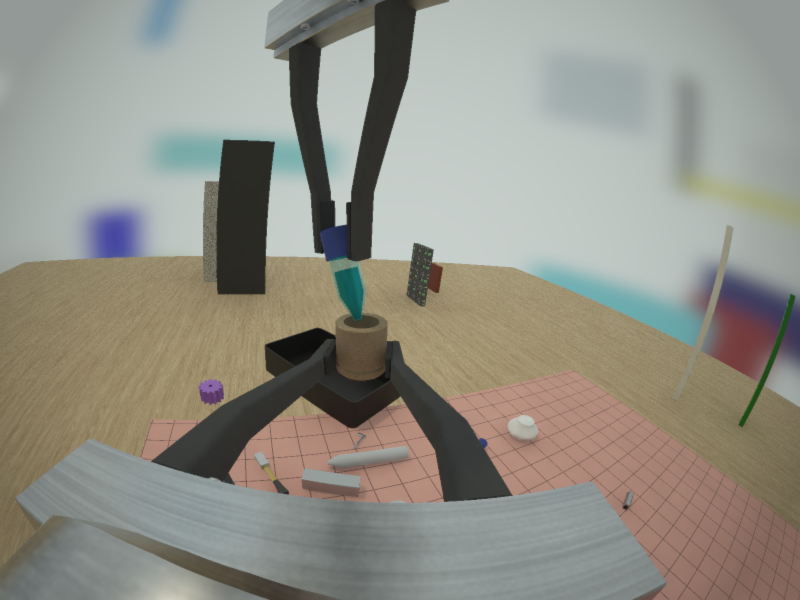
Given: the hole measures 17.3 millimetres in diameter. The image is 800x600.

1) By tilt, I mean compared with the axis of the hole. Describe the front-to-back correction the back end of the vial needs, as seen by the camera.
Leaning toward the camera
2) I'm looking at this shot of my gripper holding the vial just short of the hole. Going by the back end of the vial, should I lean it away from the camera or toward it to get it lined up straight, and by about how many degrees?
Toward the camera, 14°
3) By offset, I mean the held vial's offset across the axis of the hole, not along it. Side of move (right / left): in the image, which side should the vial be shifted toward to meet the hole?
Right
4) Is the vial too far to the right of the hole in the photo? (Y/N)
N
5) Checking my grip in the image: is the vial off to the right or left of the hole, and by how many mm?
Left, 1 mm
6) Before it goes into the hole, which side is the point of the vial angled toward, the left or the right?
It's angled toward the right.
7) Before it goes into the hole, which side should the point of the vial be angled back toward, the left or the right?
It should be angled back toward the left.
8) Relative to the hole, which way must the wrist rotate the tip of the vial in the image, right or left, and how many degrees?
Left, 15 degrees
